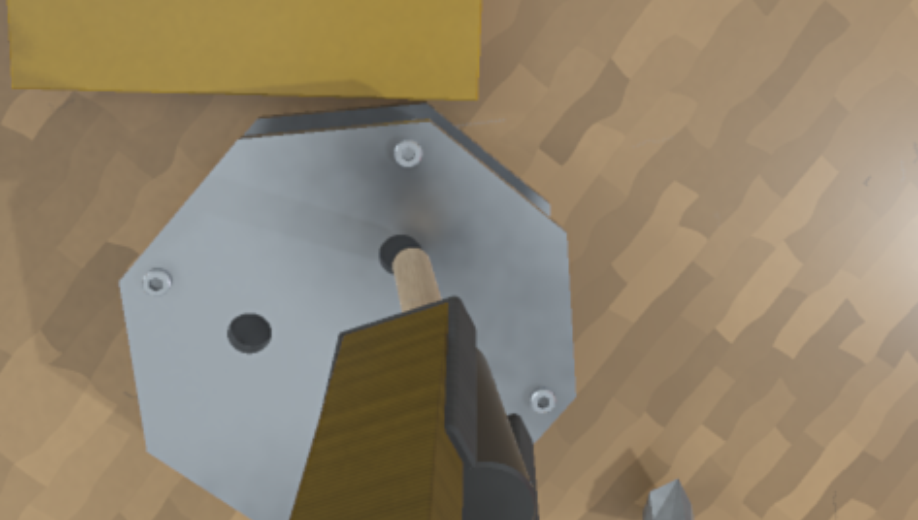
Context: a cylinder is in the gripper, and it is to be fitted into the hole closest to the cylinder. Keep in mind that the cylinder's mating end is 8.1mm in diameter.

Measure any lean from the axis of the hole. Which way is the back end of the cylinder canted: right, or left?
It's canted right.

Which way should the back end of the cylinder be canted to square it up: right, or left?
It should be canted left.

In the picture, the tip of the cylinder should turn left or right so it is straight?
right

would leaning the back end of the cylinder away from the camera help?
no

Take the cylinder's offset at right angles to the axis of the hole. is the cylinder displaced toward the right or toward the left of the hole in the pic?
toward the right

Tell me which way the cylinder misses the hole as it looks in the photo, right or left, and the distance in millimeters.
Right, 2.4 millimeters
